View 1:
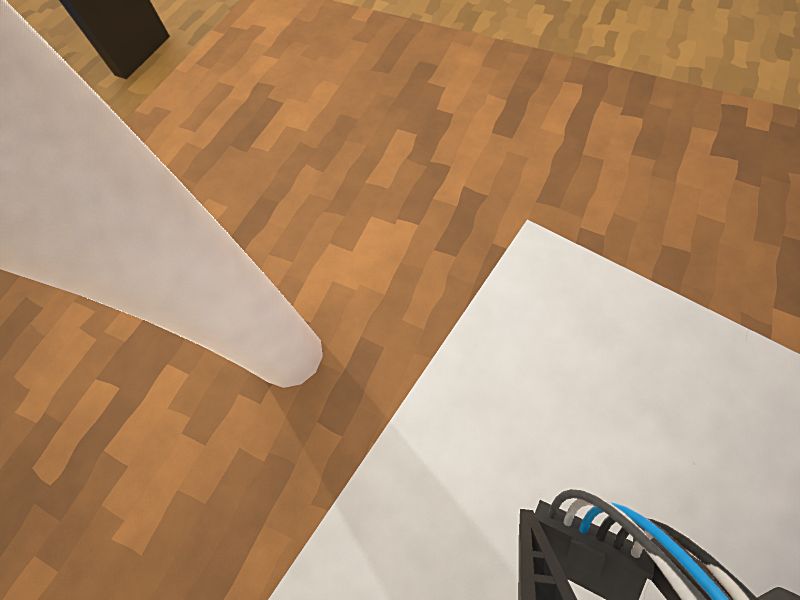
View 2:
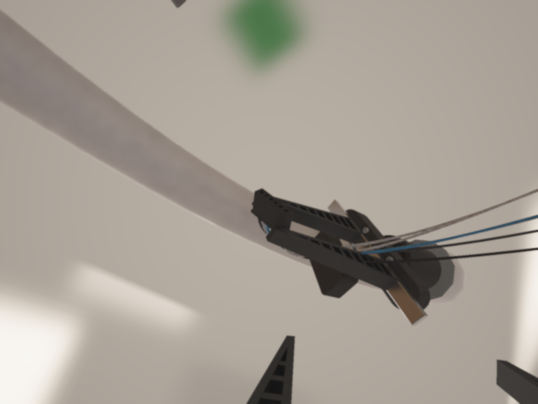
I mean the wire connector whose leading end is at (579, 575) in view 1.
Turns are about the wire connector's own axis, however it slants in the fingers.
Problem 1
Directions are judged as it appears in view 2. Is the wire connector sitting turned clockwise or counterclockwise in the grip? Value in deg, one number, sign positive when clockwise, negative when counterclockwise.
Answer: -25
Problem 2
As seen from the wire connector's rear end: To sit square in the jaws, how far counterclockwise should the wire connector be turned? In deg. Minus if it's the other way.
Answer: 25
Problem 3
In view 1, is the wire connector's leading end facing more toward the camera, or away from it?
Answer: away
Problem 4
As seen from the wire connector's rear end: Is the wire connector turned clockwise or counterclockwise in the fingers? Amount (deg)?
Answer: 25° clockwise
